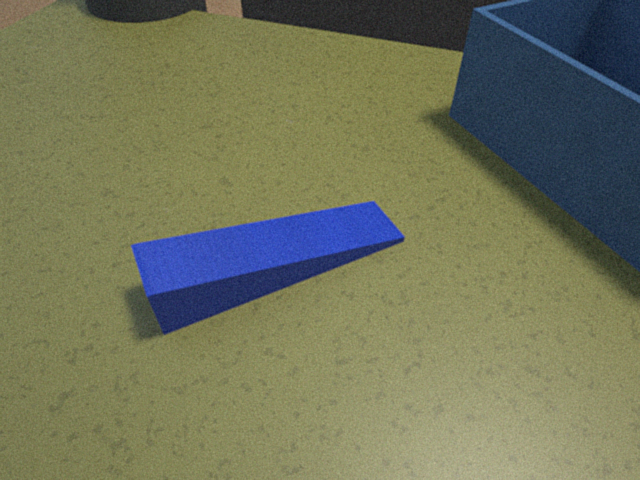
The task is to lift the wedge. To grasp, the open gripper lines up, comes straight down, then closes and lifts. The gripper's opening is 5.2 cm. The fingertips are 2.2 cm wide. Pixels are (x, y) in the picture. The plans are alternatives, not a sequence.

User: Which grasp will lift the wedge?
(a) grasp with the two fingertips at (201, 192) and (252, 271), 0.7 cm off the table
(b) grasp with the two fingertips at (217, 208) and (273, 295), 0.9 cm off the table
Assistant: (b)

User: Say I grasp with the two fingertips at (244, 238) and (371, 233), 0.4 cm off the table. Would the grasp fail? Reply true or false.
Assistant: true

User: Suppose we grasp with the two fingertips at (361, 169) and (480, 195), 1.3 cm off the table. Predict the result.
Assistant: The fingers miss it, and close on air.

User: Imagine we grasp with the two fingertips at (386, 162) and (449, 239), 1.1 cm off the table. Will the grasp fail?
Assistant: Yes
